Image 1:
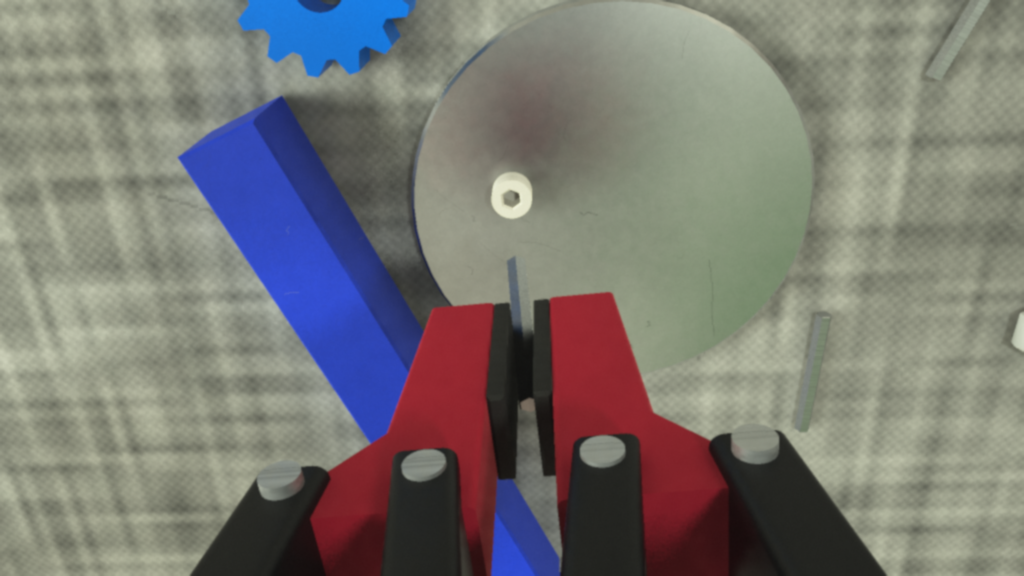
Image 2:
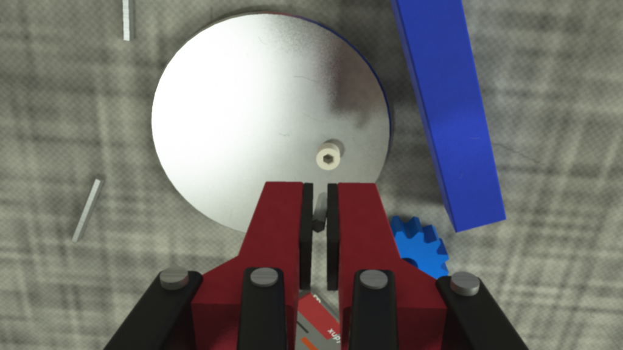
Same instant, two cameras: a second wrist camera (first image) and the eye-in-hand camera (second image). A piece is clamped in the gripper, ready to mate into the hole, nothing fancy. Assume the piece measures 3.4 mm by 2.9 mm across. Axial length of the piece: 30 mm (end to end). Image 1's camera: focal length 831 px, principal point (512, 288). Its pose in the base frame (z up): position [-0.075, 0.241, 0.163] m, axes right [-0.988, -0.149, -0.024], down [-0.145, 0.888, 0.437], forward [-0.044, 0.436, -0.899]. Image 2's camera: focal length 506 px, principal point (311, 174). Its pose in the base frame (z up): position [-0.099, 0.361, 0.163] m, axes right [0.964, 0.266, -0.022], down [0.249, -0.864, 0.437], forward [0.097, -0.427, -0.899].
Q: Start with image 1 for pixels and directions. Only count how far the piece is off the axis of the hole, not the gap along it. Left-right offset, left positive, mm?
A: -1.5 mm
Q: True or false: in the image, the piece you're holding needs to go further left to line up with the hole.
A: True
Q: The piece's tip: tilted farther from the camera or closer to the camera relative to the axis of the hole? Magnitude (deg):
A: 16° closer
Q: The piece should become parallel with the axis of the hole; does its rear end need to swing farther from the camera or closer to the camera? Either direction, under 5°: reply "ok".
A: Closer
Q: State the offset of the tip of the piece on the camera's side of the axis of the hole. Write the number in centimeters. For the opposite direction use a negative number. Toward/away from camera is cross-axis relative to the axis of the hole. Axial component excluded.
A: -0.07
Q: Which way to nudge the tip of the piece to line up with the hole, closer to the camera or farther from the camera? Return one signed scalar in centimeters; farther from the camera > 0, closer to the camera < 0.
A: -0.07
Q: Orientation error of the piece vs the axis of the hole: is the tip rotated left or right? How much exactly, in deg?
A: 6° left
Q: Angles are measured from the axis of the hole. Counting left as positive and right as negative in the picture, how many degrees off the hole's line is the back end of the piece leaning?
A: -6°
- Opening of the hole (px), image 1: (511, 199)
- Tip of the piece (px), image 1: (516, 262)
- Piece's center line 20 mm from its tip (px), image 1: (524, 350)
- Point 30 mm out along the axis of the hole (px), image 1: (507, 262)
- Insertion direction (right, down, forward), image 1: [0.02, -0.44, 0.90]
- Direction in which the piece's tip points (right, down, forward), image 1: [-0.06, -0.67, 0.74]
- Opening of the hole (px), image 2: (328, 159)
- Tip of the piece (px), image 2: (324, 197)
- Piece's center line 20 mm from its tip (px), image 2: (320, 214)
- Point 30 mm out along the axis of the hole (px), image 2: (328, 203)
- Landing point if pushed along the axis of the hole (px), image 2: (324, 156)
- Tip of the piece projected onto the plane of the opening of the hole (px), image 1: (519, 203)
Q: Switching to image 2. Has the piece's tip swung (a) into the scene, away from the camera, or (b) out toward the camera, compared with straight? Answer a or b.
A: a
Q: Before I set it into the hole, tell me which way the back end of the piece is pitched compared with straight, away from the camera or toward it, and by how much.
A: Toward the camera by 16°
